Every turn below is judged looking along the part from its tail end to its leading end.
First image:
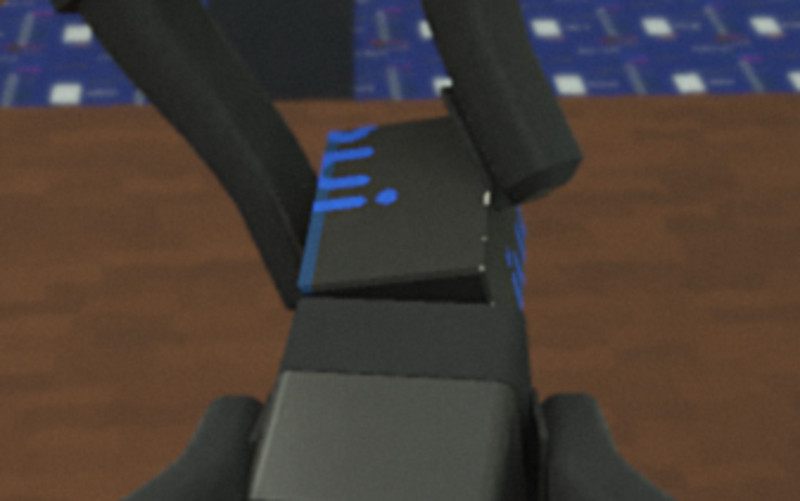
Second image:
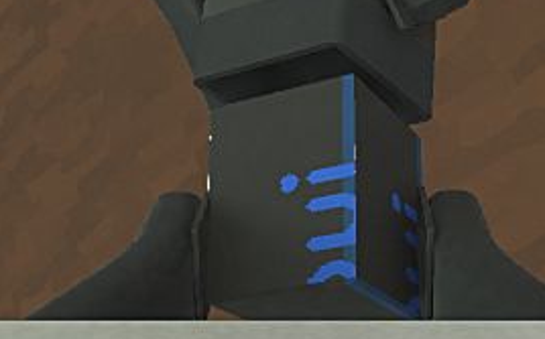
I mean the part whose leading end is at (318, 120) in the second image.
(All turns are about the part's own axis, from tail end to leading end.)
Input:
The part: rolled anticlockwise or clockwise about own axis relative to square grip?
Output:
anticlockwise
